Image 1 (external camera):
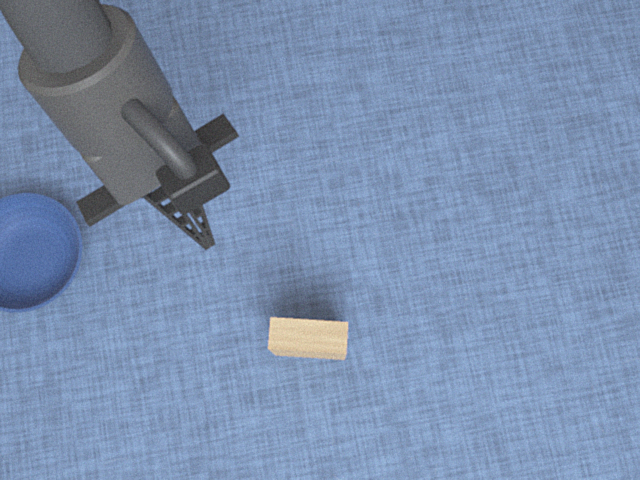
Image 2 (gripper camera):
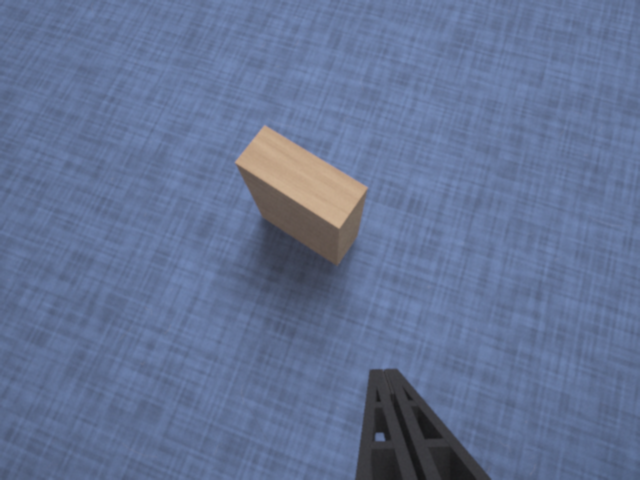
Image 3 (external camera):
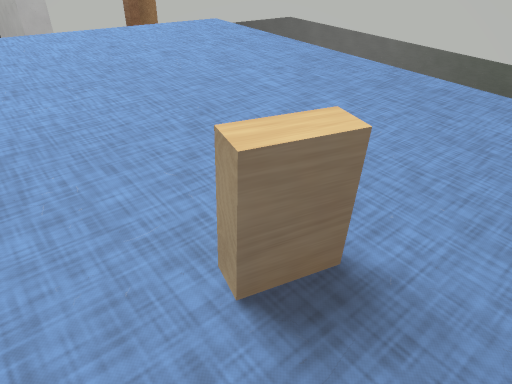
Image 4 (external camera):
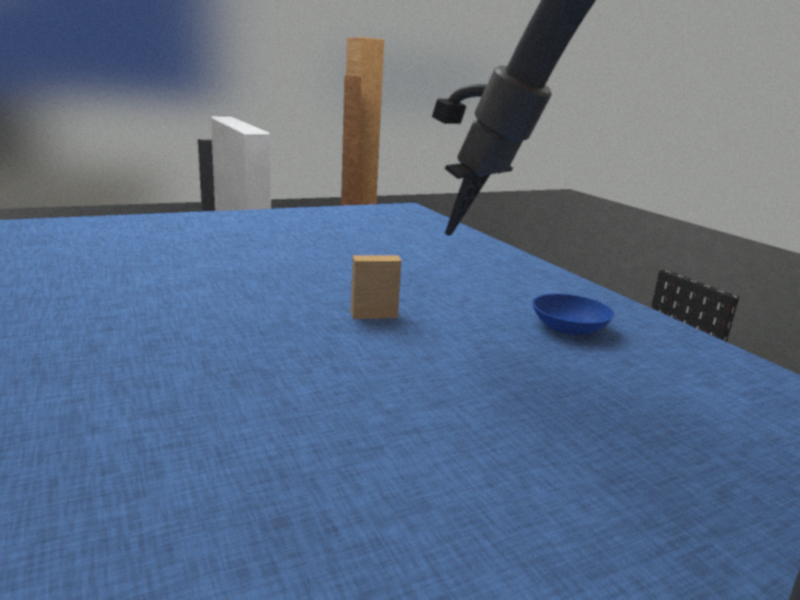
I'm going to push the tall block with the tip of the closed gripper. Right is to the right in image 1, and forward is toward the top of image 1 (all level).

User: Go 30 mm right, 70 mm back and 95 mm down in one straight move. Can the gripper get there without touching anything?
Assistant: Yes.
